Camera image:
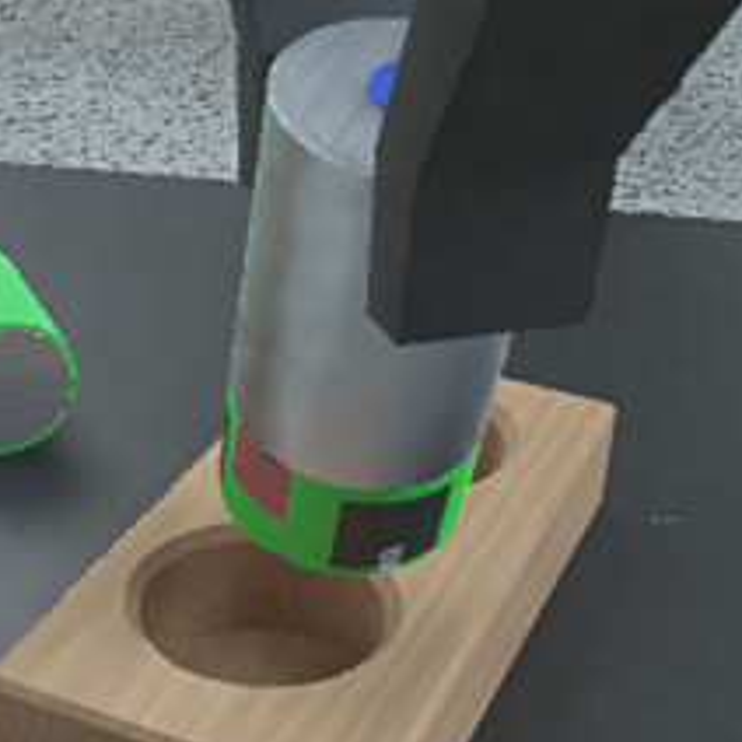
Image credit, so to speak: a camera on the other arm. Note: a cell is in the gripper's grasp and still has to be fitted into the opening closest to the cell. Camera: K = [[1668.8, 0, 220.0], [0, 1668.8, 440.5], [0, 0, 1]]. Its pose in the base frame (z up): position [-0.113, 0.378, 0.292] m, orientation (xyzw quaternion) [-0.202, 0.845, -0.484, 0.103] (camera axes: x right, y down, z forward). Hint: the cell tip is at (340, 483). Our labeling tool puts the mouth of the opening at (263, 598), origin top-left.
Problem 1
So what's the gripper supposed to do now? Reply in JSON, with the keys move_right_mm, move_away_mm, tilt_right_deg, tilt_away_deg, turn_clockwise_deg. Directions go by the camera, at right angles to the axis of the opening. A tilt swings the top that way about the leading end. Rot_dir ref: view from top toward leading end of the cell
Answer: {"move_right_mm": -9.5, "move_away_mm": -4.3, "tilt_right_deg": -5, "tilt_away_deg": 14, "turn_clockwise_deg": 0}

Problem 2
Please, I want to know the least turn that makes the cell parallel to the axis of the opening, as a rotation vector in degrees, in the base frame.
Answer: [11, 10, 0]

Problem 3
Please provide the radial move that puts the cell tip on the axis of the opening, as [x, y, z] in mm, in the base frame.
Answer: [7.2, 7.6, 0.0]

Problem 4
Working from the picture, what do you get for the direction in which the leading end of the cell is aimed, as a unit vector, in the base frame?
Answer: [0.17, -0.19, -0.97]

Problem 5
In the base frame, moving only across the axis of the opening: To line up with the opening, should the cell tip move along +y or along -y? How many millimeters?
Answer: +y, 7.6 mm

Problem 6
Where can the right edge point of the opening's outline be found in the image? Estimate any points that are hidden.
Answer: (388, 606)

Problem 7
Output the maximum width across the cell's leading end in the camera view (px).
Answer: 246 px

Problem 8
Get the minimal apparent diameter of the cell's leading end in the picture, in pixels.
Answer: 174 px

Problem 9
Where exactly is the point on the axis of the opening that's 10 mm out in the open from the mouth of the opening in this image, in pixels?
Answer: (265, 537)

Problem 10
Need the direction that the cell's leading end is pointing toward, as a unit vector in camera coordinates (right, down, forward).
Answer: [-0.09, 0.71, 0.70]

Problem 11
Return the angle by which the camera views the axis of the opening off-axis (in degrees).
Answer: 54°

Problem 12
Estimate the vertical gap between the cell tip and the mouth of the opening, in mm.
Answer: 16.6 mm

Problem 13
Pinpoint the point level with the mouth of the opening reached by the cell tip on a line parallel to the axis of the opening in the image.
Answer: (332, 584)

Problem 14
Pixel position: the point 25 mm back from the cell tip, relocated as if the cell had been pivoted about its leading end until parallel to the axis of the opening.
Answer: (351, 316)

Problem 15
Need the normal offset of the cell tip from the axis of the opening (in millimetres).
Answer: 10.4 mm
